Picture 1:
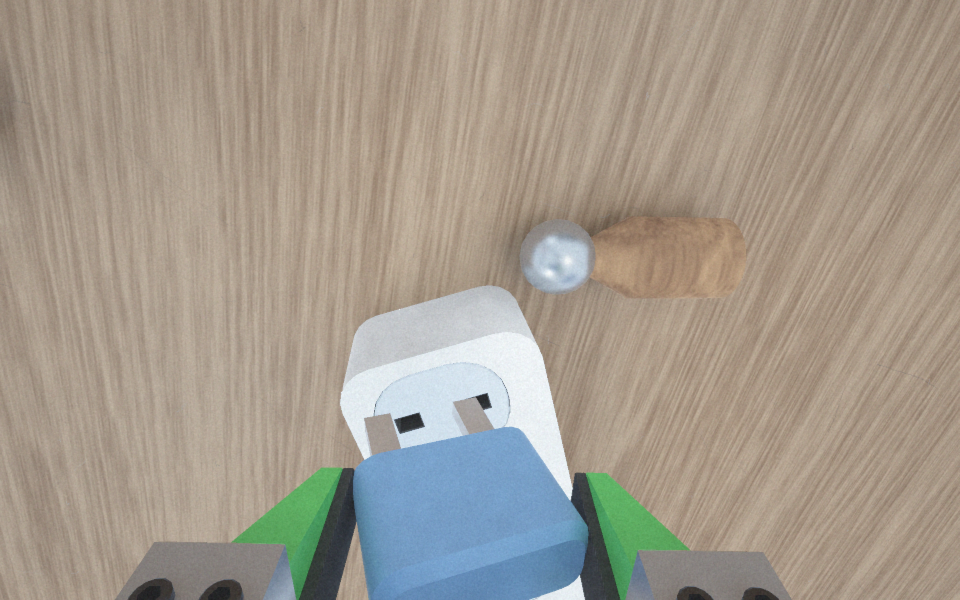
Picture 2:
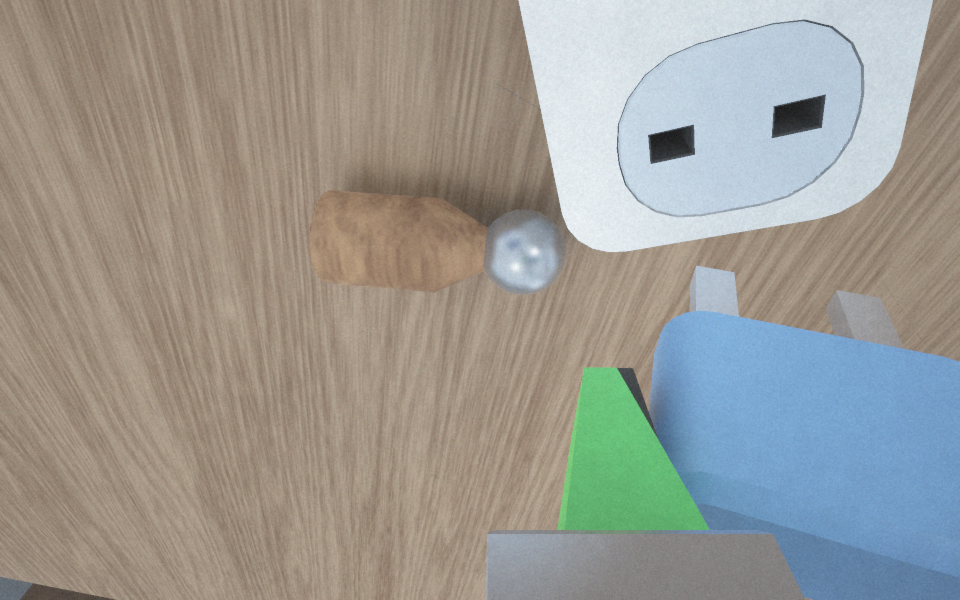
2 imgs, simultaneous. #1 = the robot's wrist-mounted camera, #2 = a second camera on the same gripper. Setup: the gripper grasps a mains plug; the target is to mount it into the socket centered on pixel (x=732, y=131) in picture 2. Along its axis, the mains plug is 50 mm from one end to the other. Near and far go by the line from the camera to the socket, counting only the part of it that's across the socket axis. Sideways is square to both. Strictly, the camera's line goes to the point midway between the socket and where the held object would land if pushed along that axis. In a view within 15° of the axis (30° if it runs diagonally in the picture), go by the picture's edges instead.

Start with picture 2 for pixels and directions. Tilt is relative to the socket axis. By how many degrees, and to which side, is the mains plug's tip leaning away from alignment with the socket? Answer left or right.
10 degrees, right
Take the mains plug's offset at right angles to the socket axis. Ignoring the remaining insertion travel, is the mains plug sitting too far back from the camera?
Yes.
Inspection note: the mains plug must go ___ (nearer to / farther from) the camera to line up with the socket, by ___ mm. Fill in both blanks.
Nearer to, 18.3 mm
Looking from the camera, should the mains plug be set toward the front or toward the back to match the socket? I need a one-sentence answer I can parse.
It should be set toward the front.
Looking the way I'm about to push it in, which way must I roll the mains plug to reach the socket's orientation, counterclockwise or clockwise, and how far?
Counterclockwise, 16°.
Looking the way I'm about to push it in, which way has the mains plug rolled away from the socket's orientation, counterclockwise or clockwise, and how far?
Clockwise, 16°.
